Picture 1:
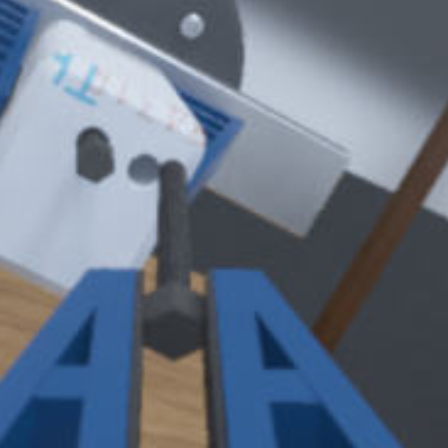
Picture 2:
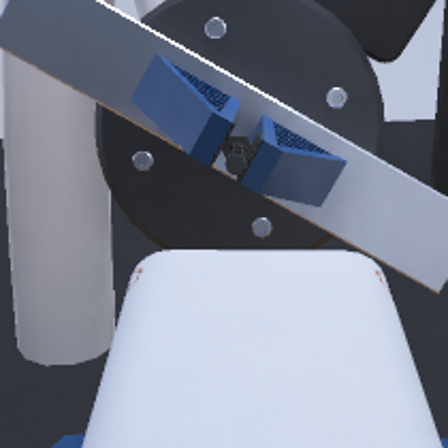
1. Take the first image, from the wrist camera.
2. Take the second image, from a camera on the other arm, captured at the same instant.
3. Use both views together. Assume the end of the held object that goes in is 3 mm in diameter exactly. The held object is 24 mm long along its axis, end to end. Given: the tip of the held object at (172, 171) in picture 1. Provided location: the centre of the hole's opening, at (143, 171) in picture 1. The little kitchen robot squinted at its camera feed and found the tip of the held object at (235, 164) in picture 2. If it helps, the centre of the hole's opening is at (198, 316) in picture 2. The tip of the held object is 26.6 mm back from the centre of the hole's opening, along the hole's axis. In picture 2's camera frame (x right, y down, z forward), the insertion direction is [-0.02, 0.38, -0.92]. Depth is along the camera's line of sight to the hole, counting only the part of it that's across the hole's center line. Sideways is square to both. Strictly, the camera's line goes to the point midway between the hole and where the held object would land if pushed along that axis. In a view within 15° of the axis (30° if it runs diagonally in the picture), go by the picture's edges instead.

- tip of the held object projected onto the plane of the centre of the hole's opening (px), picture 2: (231, 260)
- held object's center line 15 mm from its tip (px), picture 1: (173, 261)
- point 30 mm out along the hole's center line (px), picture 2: (211, 199)
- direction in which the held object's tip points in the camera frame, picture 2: [-0.02, 0.12, -0.99]
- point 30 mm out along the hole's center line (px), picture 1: (175, 258)
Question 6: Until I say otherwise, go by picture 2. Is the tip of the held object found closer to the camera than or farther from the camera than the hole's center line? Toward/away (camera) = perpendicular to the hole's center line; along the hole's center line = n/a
closer
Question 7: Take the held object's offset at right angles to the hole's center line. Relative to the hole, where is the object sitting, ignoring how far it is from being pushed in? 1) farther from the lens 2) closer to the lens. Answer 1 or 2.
2
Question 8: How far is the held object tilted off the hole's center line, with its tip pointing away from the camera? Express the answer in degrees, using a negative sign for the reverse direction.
-15
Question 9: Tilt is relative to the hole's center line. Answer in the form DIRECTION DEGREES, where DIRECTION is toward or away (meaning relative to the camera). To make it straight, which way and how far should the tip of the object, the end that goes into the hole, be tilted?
away 15
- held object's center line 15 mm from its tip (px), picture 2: (237, 153)
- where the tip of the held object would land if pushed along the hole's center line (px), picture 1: (144, 114)
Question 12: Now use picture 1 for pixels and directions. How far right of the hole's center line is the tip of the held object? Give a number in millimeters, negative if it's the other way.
3.0
